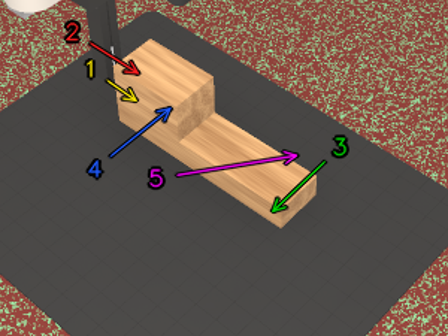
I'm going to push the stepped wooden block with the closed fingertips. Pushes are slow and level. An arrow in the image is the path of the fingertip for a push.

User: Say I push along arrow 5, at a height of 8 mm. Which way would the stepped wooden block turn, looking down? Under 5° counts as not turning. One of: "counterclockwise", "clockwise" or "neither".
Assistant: counterclockwise
